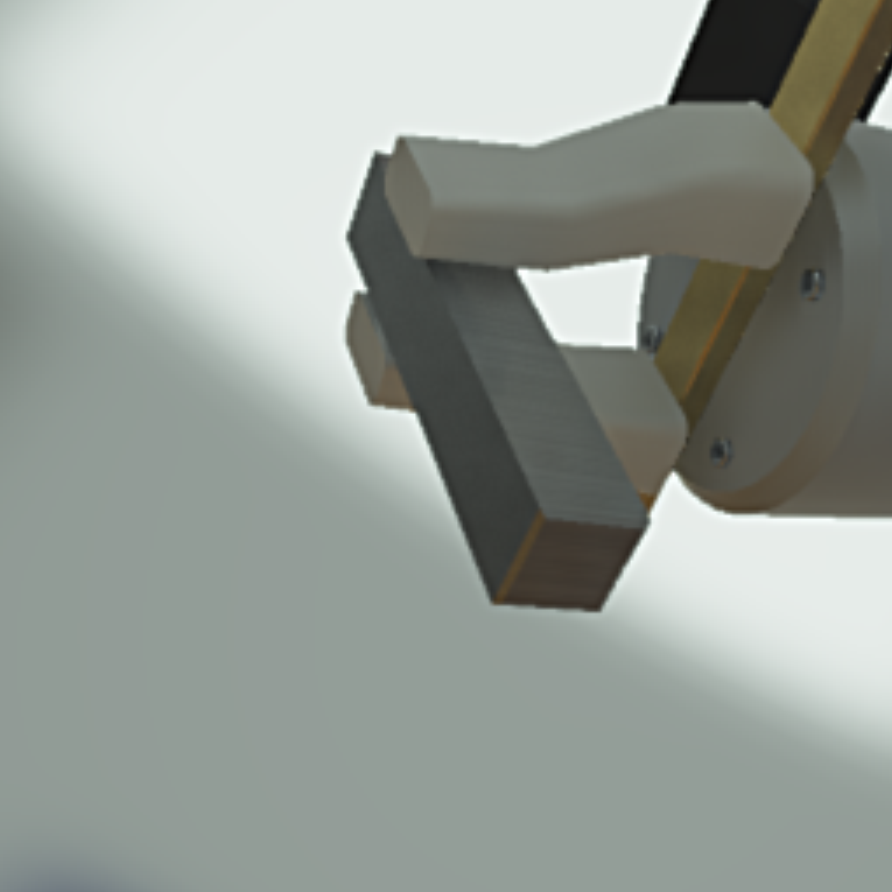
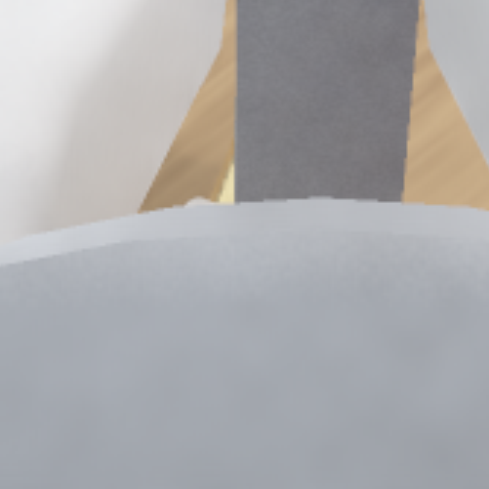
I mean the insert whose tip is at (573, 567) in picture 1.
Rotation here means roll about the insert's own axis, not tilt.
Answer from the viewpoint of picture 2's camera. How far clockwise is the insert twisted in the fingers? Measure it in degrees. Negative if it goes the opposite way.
-4.5
